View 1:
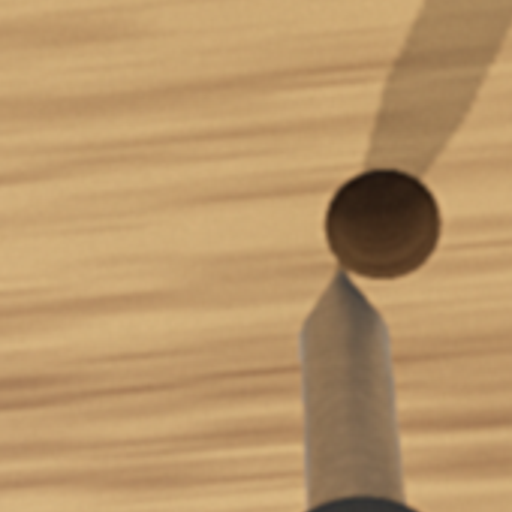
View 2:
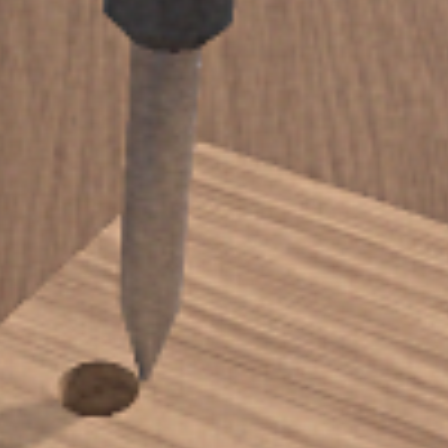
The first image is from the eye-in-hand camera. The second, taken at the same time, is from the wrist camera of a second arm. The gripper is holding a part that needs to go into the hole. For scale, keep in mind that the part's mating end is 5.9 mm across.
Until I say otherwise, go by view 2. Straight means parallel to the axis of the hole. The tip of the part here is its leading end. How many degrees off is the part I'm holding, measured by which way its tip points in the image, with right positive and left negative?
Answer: -6°
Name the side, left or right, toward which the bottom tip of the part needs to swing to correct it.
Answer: right
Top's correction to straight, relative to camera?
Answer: 6° toward the camera.
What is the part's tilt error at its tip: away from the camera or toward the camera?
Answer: The tip is off by 6° toward the camera.
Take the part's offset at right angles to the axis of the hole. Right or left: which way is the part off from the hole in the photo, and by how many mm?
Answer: Right, 4.6 mm
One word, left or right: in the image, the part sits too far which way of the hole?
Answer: right
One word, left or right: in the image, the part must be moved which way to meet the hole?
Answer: left
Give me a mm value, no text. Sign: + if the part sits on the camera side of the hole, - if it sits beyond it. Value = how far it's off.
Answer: -0.8
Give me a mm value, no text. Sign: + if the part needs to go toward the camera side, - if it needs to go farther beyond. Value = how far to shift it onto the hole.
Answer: 0.8
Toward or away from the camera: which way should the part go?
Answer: Toward the camera
